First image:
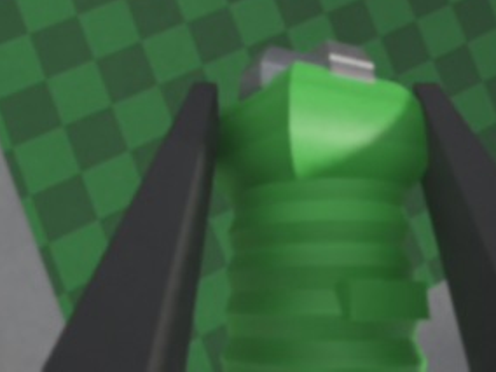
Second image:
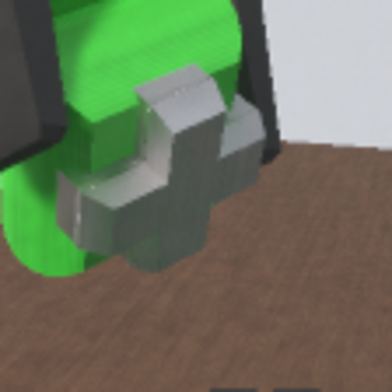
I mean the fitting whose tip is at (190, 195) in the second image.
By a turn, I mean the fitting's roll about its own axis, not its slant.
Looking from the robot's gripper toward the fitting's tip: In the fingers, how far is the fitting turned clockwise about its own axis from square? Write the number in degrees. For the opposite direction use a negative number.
30

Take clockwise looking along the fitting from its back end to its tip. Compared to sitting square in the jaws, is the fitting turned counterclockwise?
No
